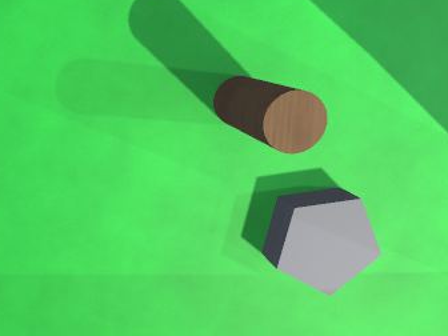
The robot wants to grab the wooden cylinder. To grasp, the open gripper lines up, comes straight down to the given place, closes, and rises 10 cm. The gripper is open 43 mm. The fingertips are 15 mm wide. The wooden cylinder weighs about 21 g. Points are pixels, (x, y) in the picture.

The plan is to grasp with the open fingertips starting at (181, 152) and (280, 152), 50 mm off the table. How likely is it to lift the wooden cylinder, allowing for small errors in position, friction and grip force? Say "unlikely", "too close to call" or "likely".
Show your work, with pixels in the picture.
Way in: a finger hits the wooden cylinder at (305, 145).
Answer: unlikely
